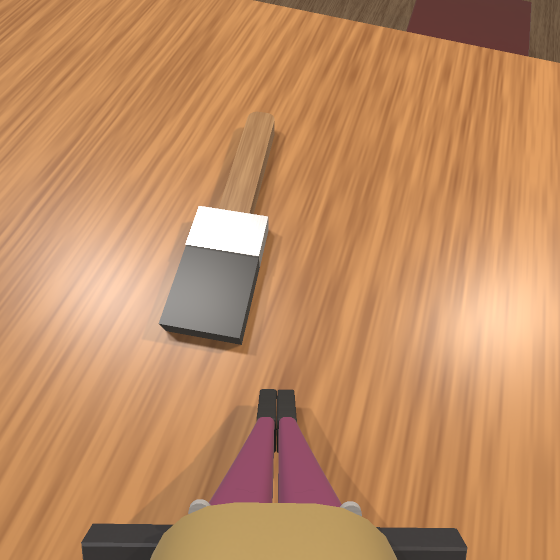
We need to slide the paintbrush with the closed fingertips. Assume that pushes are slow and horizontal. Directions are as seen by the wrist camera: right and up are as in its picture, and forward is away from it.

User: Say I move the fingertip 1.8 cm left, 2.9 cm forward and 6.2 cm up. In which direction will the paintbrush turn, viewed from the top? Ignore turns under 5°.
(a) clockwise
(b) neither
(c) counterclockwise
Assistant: a
